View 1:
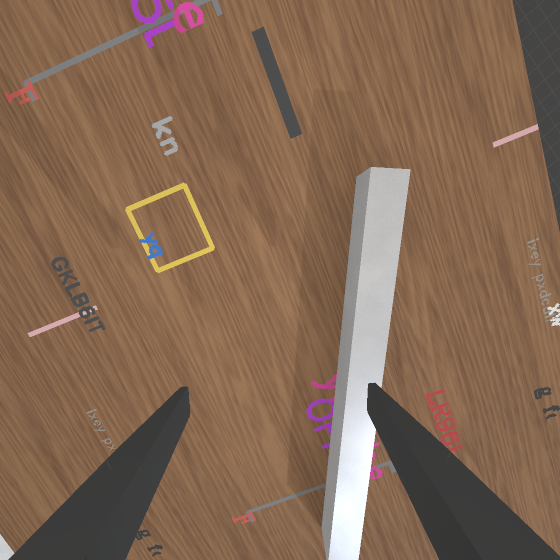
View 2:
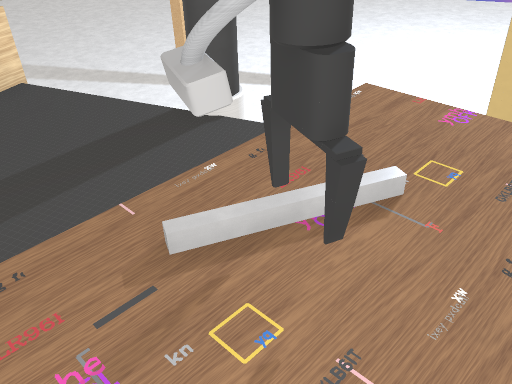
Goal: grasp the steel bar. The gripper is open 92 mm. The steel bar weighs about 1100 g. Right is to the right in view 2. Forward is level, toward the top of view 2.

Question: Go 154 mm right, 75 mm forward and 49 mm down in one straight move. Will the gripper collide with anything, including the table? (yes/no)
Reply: yes
